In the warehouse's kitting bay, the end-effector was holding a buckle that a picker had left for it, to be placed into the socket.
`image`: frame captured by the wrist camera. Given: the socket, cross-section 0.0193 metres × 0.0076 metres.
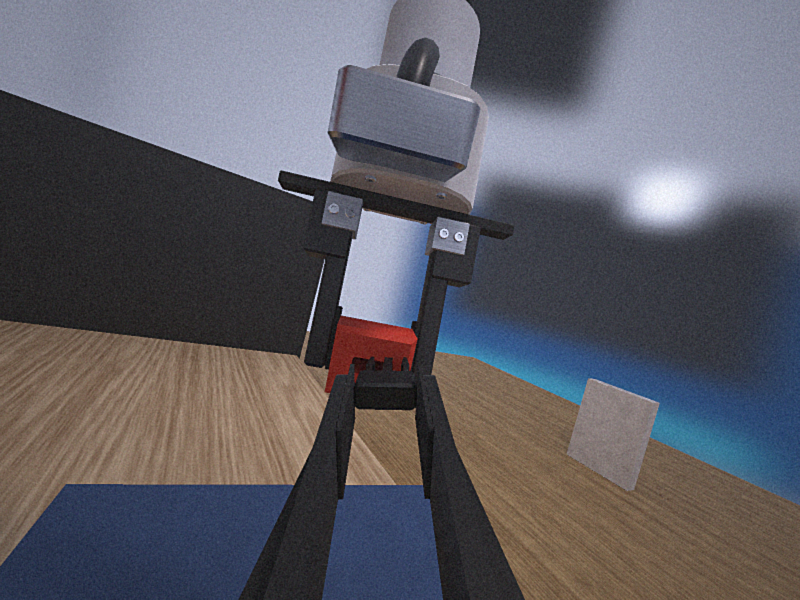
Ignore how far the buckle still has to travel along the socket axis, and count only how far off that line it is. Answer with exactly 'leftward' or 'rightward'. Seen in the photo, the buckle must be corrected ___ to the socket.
leftward
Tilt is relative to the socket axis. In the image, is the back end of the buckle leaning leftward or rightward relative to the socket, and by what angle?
Leftward, 5.1°
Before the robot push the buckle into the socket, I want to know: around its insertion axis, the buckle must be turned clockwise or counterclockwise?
Clockwise
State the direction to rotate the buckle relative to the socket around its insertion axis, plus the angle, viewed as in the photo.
clockwise, 11.1°
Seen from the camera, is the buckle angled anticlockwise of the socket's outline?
Yes
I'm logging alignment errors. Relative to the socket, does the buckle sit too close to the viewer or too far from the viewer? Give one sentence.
It sits too close to the viewer.
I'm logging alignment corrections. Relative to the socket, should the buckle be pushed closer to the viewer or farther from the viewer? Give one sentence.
It should be pushed farther from the viewer.
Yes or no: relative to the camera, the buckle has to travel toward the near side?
No
